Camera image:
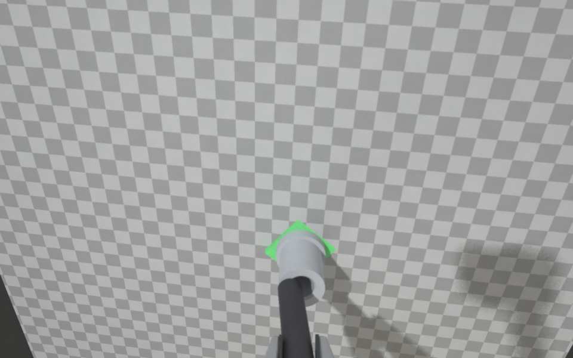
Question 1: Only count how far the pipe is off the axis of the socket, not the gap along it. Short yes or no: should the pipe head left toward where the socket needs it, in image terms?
No

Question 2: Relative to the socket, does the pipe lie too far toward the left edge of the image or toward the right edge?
It lies too far toward the left edge.

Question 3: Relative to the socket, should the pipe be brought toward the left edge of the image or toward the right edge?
It should be brought toward the right edge.

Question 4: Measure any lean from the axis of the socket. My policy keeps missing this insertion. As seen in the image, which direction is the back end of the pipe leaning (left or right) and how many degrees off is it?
Right, 5 degrees

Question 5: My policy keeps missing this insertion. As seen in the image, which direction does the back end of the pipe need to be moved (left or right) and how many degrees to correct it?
Left, 5 degrees
